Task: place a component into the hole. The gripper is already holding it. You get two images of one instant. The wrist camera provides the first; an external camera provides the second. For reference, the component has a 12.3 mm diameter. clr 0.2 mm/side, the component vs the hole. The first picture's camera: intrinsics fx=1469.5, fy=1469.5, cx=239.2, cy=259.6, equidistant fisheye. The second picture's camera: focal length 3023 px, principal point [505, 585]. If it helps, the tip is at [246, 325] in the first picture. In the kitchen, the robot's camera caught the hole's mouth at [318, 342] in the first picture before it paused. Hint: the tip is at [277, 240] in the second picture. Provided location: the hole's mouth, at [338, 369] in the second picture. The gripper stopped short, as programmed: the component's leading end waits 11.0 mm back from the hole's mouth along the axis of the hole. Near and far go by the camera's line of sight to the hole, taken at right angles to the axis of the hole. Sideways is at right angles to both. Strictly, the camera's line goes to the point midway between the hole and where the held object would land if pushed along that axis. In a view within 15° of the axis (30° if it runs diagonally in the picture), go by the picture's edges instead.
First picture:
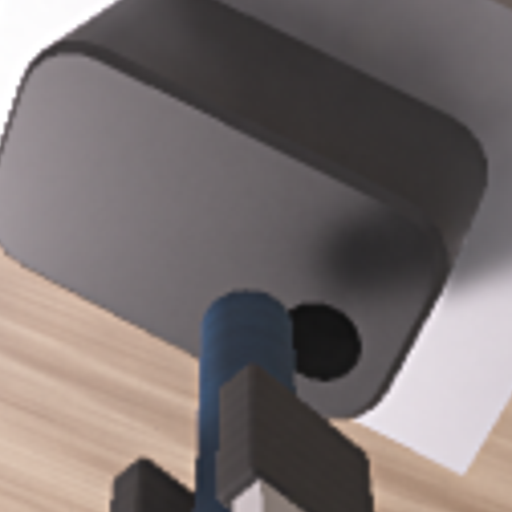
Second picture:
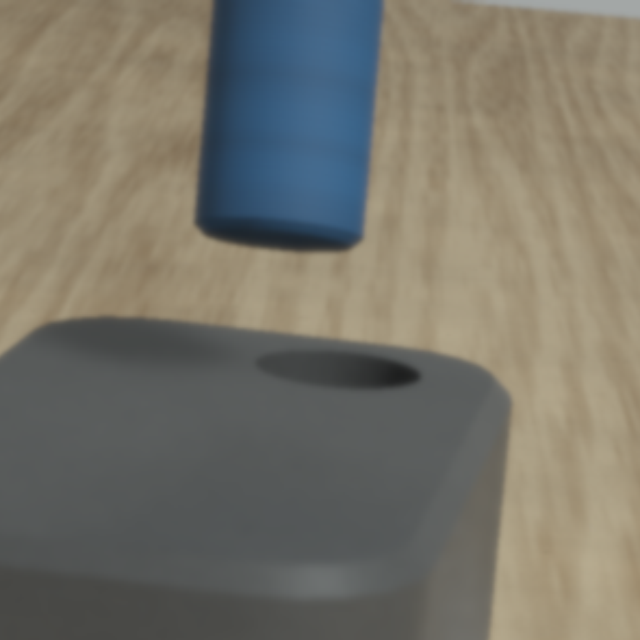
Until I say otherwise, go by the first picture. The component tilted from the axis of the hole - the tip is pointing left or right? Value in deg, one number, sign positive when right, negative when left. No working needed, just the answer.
-18
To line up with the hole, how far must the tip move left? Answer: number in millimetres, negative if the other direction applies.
-9.7
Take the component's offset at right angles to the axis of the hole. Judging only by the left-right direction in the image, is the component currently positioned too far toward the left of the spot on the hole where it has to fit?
Yes
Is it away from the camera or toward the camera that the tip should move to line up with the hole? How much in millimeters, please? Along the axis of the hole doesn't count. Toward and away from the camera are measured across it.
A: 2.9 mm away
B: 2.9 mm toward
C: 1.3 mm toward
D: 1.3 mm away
A
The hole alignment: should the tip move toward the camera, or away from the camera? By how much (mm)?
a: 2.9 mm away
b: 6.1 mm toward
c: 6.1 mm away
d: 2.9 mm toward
a
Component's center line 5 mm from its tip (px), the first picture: [247, 345]
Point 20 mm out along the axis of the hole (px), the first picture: [279, 410]
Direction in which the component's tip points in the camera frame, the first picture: [0.00, -0.49, 0.87]
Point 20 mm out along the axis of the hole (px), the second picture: [359, 106]
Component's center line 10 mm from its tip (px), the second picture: [289, 103]
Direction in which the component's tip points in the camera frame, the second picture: [-0.08, 1.00, -0.03]
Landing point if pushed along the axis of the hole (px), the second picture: [266, 389]
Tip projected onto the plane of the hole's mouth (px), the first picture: [270, 291]
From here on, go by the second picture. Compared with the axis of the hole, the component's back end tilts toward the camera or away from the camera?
Away
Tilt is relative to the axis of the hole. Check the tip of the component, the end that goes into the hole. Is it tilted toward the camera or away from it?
Toward the camera
